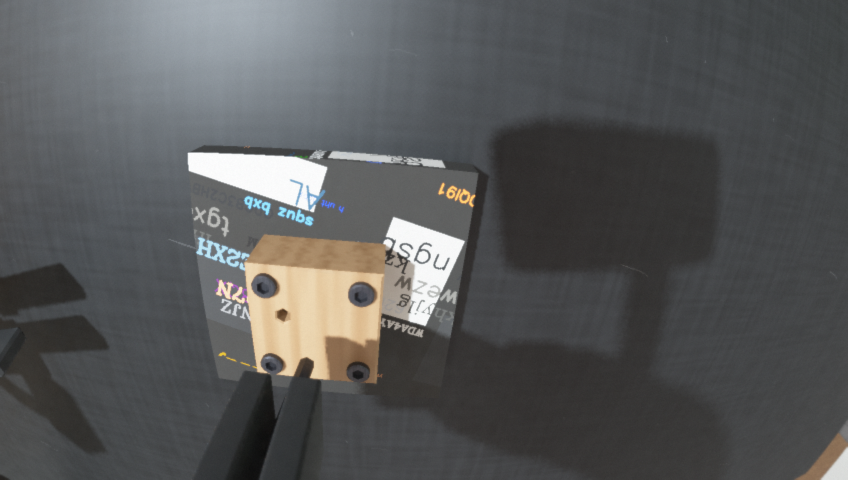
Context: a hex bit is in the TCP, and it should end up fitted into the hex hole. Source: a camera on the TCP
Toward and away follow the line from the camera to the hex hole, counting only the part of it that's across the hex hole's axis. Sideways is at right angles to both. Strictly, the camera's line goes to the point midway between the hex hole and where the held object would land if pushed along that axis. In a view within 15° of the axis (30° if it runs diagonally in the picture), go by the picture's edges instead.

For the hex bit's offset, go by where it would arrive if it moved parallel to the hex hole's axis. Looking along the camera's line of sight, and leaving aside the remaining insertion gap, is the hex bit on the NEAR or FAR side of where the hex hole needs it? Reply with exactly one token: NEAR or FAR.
FAR

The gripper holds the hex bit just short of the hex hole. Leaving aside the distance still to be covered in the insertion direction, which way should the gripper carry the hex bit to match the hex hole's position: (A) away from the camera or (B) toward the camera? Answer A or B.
B

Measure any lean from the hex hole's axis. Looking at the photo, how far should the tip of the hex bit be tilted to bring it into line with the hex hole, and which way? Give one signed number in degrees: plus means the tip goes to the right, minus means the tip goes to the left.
-5°

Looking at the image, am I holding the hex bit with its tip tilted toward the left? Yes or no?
No

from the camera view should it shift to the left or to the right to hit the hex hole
to the left
